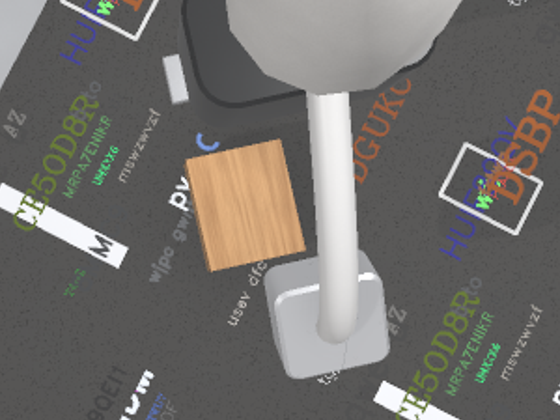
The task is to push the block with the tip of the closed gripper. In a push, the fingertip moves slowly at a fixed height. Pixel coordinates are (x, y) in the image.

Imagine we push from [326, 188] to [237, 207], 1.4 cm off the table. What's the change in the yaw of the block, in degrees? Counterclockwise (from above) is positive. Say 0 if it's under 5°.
0
